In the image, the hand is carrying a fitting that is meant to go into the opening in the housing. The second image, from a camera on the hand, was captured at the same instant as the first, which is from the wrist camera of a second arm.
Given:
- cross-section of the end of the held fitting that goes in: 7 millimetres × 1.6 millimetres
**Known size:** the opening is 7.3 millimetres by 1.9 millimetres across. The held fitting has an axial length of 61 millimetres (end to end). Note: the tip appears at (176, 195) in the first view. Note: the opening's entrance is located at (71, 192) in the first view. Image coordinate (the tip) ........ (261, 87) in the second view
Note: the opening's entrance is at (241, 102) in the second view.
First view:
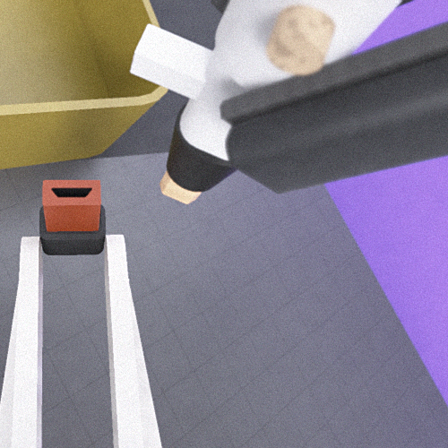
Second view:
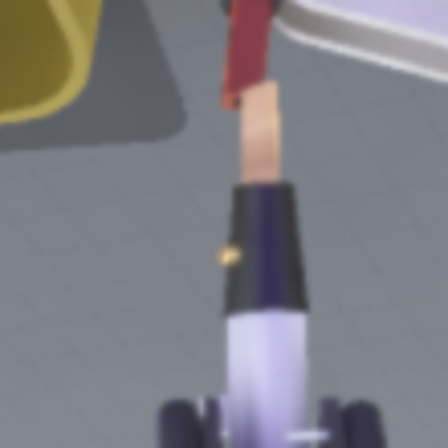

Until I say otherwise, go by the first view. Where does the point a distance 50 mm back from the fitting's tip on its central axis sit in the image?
(299, 11)

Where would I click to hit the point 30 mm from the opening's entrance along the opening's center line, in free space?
(69, 91)

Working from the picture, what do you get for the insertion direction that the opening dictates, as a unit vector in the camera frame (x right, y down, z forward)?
[-0.04, 0.35, 0.94]

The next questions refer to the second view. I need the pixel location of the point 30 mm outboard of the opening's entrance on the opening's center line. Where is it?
(216, 345)

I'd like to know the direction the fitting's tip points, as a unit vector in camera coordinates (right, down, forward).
[0.01, -0.93, 0.37]

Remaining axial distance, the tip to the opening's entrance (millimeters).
1.6 mm

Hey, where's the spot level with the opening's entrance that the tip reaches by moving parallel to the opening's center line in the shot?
(262, 73)

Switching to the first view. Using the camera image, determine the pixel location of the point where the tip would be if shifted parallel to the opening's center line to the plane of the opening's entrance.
(174, 198)

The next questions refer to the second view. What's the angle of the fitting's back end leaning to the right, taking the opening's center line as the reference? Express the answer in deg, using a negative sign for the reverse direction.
+7

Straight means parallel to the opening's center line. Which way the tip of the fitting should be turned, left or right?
It should be turned to the right.

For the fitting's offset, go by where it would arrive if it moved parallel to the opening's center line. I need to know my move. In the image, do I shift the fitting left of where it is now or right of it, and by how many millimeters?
Left of it, 2.3 mm

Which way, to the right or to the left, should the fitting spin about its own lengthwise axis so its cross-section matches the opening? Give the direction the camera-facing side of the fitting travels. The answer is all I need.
Left

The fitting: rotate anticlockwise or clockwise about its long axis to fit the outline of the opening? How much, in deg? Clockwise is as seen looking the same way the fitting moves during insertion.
Anticlockwise, 24°

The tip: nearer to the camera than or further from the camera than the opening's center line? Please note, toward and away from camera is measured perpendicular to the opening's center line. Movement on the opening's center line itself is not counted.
Nearer

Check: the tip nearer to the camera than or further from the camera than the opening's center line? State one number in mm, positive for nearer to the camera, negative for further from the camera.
+18.2

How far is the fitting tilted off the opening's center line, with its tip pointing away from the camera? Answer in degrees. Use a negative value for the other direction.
+2

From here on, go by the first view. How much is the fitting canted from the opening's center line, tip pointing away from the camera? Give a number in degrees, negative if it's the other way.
+6
